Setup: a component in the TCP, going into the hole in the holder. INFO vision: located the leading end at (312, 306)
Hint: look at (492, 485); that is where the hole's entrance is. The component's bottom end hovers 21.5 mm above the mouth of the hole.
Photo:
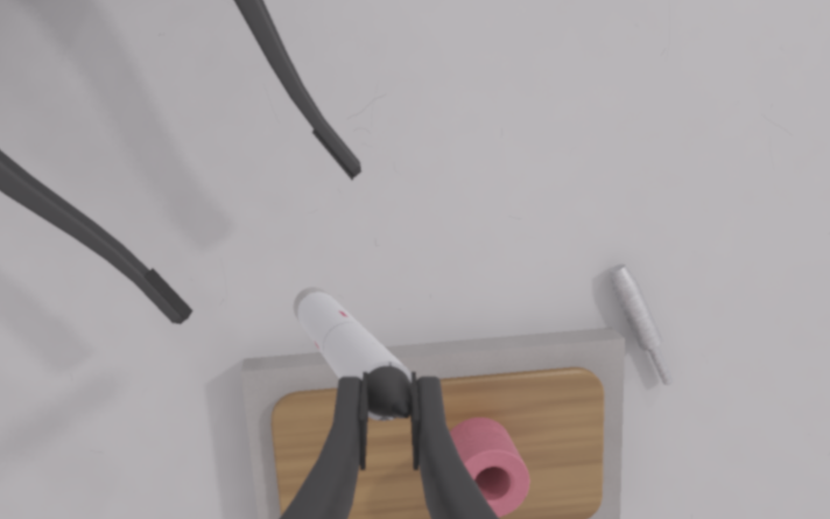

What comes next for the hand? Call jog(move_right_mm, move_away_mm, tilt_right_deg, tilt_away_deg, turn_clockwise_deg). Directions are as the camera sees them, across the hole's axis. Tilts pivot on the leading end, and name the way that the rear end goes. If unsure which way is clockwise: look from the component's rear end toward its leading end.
jog(36.2, 81.8, -9, 3, 0)
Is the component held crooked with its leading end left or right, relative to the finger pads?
left
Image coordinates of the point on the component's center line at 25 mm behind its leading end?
(327, 322)
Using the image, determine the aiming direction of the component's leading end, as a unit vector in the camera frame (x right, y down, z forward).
[-0.23, -0.20, 0.95]
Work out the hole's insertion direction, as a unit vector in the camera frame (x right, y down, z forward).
[-0.09, -0.30, 0.95]
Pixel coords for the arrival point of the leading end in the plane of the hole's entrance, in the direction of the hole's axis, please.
(312, 286)
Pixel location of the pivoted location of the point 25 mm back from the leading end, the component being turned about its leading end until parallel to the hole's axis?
(313, 333)
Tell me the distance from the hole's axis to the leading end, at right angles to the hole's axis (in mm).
89.4
